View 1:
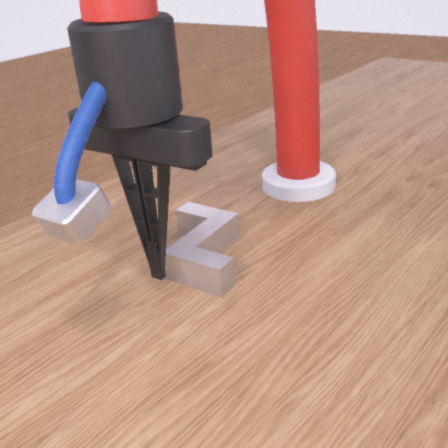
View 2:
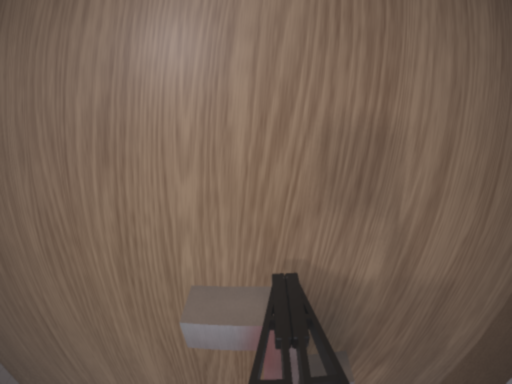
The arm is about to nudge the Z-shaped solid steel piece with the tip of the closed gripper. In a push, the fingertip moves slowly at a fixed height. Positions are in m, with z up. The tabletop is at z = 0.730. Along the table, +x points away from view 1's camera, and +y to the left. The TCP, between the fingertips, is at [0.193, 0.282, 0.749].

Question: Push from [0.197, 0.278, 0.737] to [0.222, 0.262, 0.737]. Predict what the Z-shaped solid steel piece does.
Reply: It slides along with almost no turn.
